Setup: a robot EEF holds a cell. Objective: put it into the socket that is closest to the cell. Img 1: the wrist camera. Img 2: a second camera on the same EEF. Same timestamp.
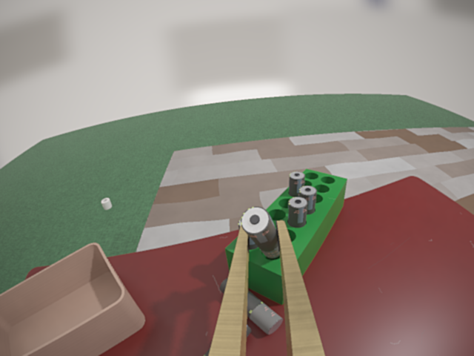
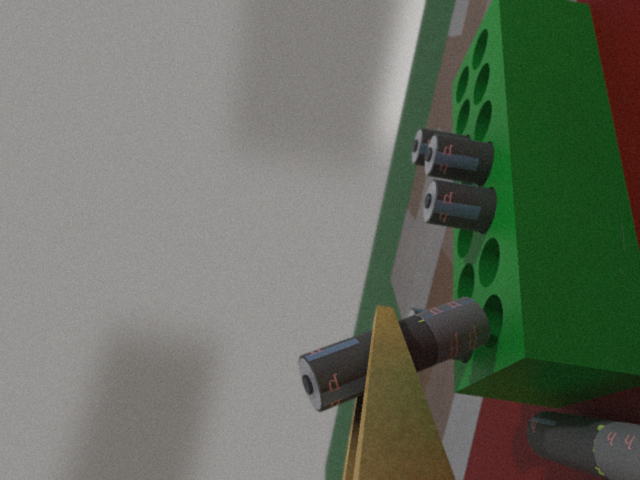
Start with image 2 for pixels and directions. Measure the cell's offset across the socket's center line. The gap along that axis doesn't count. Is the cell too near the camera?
Yes

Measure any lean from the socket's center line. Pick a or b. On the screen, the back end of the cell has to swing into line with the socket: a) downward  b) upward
b

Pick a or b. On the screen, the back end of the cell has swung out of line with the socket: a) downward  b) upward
a

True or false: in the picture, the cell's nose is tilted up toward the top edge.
True

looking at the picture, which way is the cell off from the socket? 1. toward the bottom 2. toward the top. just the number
1

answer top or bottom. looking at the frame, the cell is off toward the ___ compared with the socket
bottom

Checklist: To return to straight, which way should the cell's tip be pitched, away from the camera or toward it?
The tip should be pitched 18° toward the camera.
